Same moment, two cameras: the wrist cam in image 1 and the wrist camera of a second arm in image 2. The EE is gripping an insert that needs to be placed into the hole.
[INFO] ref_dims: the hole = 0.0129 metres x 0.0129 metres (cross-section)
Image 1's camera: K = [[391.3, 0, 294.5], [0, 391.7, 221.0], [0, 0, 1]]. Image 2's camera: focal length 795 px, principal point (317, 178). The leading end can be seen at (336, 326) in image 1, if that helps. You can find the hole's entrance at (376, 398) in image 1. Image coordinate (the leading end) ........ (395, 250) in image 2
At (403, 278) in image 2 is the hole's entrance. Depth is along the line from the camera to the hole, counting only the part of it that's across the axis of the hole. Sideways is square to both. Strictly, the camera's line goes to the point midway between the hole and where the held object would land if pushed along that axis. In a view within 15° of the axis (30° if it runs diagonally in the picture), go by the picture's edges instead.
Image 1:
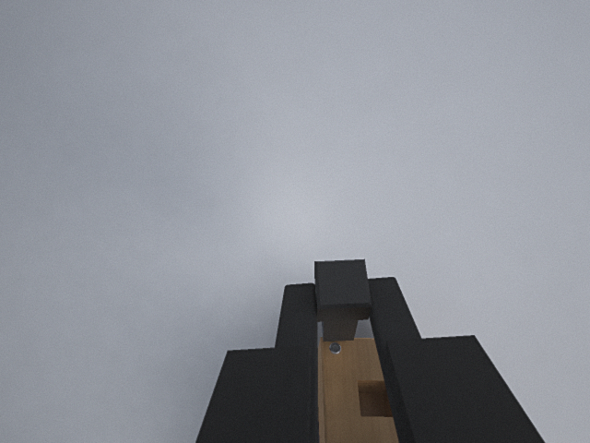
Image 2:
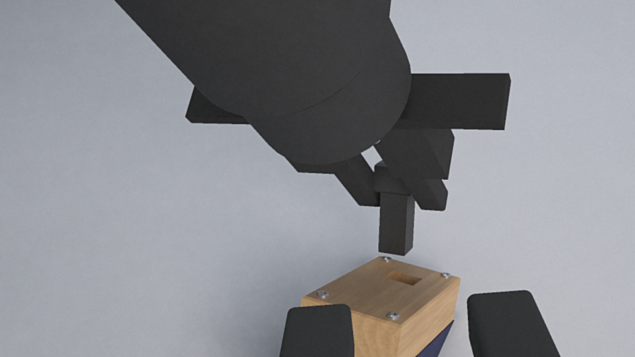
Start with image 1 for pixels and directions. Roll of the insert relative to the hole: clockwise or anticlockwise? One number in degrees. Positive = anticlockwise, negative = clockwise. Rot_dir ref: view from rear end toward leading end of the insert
+2
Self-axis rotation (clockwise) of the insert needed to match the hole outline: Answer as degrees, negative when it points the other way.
+2
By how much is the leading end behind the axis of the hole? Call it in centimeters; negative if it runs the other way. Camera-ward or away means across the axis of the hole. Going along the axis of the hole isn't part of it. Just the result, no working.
+1.80
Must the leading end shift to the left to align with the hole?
no
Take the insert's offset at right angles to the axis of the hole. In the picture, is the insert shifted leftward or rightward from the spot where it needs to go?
It's shifted leftward.
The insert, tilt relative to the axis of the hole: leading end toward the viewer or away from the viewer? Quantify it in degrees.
9° away
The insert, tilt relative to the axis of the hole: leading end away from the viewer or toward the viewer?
away
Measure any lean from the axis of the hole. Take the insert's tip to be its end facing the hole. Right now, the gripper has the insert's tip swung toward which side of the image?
Right
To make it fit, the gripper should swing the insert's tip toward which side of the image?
Left
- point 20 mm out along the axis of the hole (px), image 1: (388, 377)
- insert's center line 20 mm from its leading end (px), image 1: (339, 307)
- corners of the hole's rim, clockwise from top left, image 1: (357, 380), (390, 380), (396, 417), (360, 416)
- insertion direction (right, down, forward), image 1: [-0.05, 0.67, 0.74]
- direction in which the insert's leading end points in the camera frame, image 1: [0.05, 0.57, 0.82]
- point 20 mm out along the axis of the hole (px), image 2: (411, 231)
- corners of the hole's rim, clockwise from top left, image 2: (383, 277), (393, 270), (422, 278), (412, 285)
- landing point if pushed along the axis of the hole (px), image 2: (394, 257)
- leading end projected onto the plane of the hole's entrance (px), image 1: (335, 330)
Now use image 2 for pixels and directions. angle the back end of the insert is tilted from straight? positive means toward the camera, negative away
+5°
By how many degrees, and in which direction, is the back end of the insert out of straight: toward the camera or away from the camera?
5°, toward the camera
